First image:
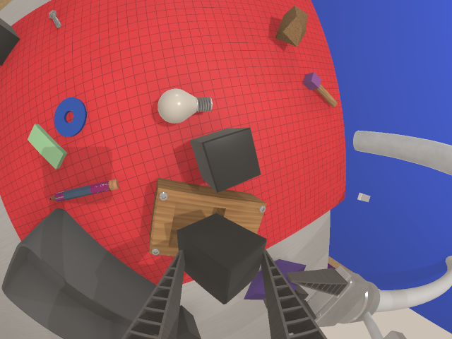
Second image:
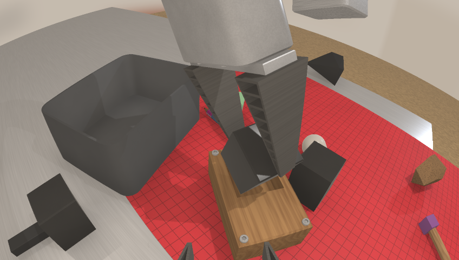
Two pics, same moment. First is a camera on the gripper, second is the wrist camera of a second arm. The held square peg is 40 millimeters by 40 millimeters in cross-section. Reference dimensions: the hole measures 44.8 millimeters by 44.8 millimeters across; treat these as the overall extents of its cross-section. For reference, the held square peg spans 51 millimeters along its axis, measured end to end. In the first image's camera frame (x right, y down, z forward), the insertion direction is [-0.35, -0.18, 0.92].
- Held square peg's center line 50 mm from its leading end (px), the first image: [245, 272]
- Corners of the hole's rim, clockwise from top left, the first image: [176, 201], [225, 208], [214, 249], [168, 247]
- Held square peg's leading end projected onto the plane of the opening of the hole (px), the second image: [248, 173]

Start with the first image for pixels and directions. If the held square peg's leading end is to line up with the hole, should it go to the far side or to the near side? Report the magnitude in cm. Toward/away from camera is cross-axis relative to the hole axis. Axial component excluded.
Near side, 0.34 cm

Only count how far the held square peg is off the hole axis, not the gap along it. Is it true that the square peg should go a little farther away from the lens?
No

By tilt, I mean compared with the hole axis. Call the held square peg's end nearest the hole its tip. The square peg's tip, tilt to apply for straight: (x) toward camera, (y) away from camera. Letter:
y

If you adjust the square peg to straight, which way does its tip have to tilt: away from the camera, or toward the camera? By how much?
Away from the camera, 14 degrees
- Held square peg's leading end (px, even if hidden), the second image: [249, 165]
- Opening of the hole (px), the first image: [196, 228]
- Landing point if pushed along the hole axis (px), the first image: [194, 232]
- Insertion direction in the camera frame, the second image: [-0.07, 0.77, 0.64]

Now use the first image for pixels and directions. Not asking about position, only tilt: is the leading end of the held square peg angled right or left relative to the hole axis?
Left
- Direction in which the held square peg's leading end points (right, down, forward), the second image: [-0.20, 0.39, 0.90]
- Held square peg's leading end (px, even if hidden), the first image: [197, 240]
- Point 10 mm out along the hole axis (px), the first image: [199, 234]
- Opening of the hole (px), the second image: [253, 173]
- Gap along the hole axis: 1.20 cm

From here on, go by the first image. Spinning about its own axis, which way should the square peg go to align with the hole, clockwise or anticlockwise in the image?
It should go clockwise.
